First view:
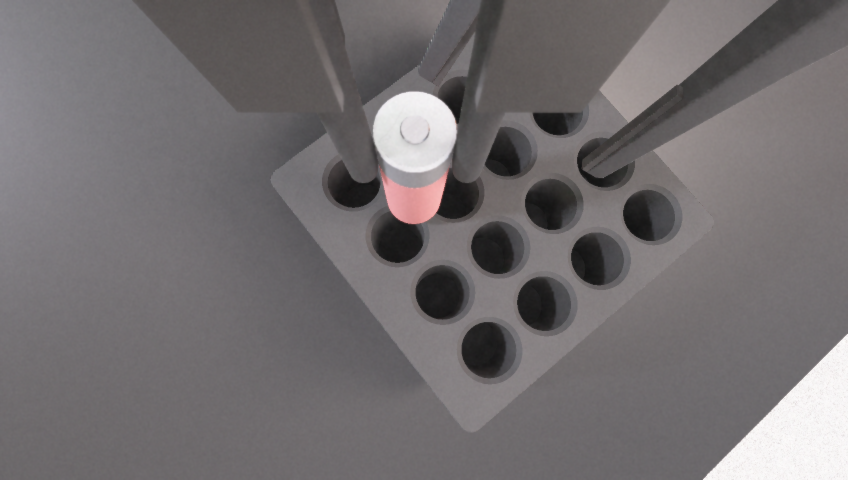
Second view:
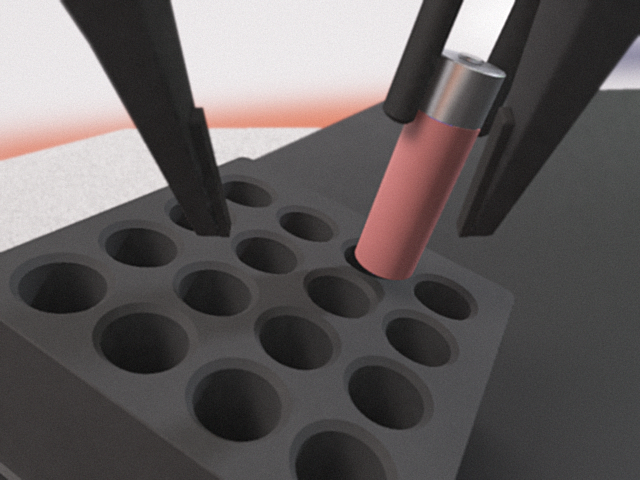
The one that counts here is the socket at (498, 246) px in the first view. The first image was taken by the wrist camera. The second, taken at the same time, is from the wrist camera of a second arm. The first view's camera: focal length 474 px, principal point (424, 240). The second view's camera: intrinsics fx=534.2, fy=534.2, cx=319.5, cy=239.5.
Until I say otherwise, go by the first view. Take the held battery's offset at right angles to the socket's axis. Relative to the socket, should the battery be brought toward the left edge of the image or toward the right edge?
It should be brought toward the right edge.

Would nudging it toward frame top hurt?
Yes
